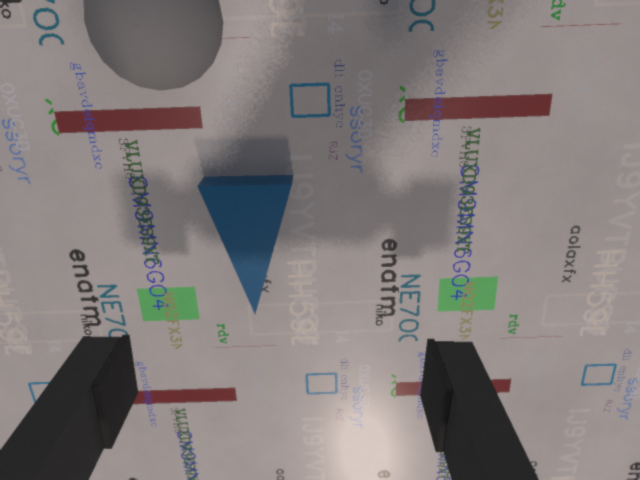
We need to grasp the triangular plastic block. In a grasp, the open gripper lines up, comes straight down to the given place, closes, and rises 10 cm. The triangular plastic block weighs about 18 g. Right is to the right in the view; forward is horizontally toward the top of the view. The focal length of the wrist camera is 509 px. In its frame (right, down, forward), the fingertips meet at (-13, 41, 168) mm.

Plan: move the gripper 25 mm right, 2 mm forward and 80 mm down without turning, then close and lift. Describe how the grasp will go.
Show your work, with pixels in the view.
Open fingertips: (242, 254) and (443, 257)
Their height above the table: 9 mm
Way in: a finger hits the triangular plastic block at (237, 275).
Answer: A finger hits the triangular plastic block on the way in.
